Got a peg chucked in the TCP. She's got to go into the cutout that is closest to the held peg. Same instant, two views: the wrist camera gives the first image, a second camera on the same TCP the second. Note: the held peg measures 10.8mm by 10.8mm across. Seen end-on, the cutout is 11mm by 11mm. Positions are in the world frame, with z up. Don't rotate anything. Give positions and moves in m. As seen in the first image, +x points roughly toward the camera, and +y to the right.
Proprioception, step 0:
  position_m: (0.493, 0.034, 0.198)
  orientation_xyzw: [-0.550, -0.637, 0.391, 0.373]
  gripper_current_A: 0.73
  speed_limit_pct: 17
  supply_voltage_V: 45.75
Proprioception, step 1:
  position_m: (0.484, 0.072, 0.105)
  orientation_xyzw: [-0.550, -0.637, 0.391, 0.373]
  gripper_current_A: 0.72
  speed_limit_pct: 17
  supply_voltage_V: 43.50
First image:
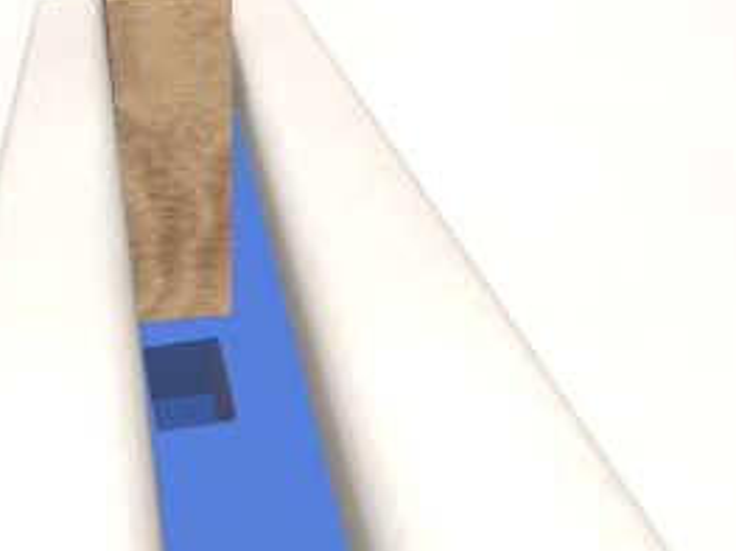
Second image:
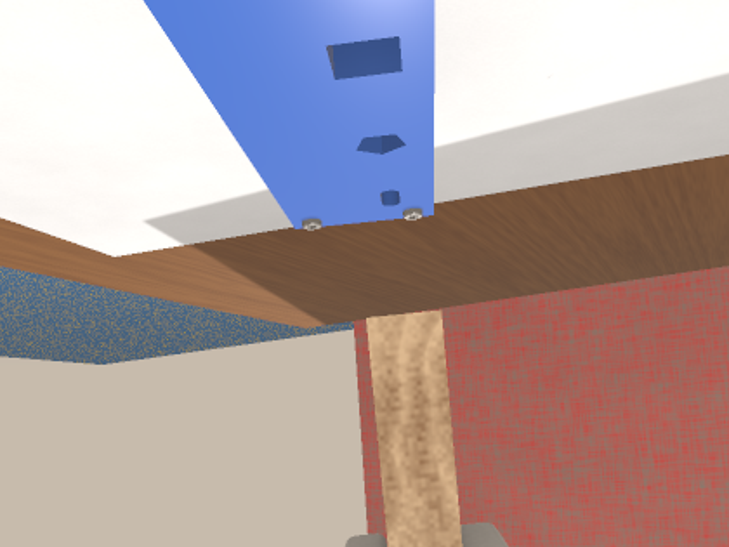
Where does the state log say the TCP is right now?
(0.484, 0.072, 0.105)

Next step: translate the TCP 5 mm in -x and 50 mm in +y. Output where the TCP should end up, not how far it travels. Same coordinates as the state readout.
(0.479, 0.122, 0.105)
